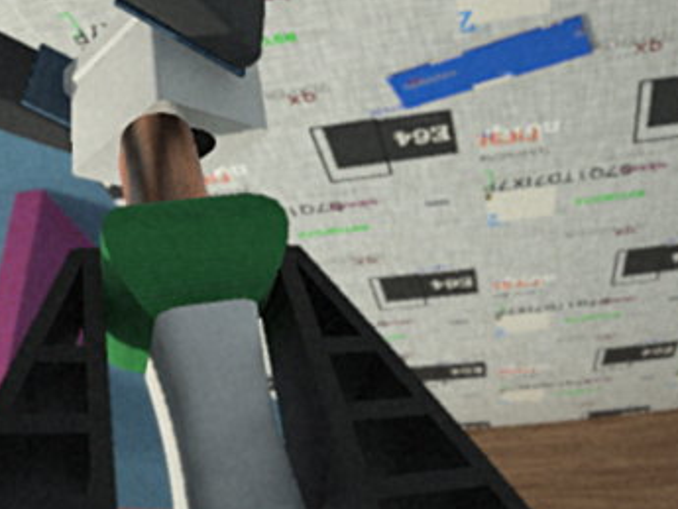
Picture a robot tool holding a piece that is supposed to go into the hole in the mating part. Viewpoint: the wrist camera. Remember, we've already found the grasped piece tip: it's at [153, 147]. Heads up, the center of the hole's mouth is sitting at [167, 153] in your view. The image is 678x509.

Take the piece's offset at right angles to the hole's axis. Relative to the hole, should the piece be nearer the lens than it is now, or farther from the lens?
Farther
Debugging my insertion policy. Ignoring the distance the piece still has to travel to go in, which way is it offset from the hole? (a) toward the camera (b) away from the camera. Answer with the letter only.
a
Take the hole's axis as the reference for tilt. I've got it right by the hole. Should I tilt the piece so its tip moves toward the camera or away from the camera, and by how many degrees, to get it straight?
Tip toward the camera, 10.1°
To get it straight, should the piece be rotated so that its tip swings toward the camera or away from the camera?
Toward the camera
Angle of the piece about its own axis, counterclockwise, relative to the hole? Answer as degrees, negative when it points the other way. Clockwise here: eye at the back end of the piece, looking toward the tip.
28.2
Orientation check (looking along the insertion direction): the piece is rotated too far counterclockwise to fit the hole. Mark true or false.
True
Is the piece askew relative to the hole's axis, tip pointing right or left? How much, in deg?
Left, 7.3°
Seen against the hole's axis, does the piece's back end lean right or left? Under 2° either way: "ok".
Right
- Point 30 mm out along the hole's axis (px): [179, 307]
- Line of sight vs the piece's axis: 52.3°
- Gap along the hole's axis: 4.7 mm
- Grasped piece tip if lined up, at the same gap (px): [169, 176]
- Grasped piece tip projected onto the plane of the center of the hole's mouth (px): [151, 123]
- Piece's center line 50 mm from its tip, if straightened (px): [171, 440]
